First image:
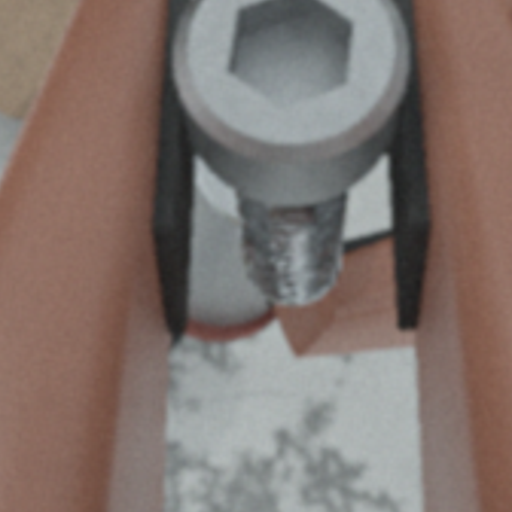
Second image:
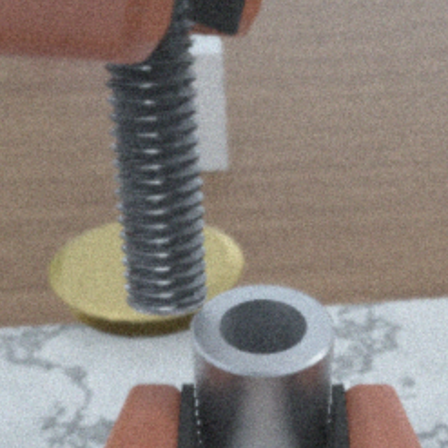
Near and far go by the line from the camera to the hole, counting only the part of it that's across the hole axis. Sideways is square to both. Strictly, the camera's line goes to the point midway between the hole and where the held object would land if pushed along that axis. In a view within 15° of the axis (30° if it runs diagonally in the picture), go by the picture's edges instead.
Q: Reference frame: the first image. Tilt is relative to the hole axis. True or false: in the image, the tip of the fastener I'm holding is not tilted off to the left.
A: True
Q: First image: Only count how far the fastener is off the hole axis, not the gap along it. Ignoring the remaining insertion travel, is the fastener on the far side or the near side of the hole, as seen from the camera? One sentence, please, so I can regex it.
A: It is on the near side.
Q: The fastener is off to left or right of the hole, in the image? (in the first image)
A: Right
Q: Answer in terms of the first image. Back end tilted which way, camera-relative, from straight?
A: Toward the camera.
